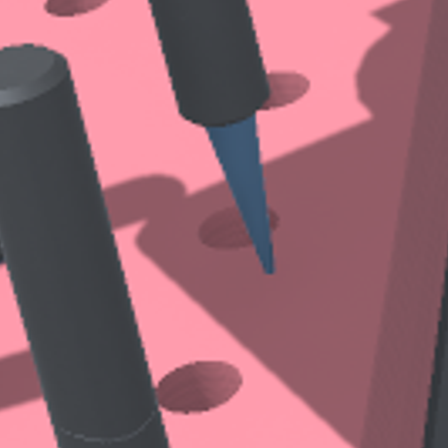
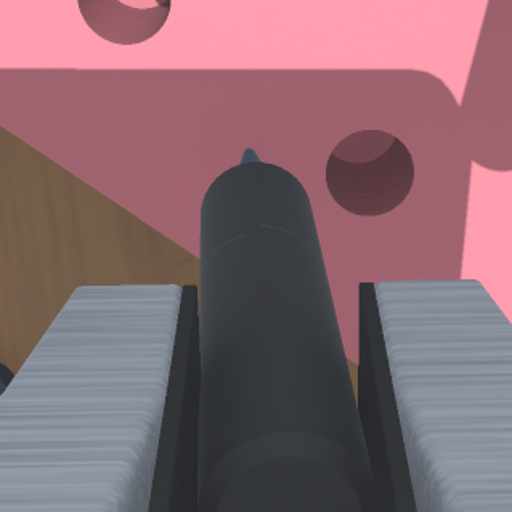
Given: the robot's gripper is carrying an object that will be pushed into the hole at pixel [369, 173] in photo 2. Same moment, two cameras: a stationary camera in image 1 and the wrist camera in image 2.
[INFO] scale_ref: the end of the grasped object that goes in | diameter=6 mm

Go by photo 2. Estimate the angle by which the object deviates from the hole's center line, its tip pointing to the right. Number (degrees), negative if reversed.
-2
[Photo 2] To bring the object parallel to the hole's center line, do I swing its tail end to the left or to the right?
Left
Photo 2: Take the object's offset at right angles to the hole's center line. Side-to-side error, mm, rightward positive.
-12.4 mm
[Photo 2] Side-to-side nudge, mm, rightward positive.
12.4 mm
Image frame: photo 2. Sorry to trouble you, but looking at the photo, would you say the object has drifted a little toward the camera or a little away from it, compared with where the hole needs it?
toward
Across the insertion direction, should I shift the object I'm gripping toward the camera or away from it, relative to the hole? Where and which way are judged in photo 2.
I should shift it away from the camera.
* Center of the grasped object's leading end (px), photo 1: [270, 271]
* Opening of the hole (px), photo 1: [238, 226]
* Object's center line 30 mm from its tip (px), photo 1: [206, 34]
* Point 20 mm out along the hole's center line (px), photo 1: [201, 77]
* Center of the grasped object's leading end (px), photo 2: [249, 154]
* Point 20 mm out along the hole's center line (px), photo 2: [383, 233]
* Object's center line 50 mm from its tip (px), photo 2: [268, 332]
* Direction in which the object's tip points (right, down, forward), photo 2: [-0.05, -0.44, 0.90]
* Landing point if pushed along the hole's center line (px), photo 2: [249, 151]
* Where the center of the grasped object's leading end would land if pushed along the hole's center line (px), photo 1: [272, 280]
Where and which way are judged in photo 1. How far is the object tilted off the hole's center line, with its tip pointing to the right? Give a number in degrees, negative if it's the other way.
1
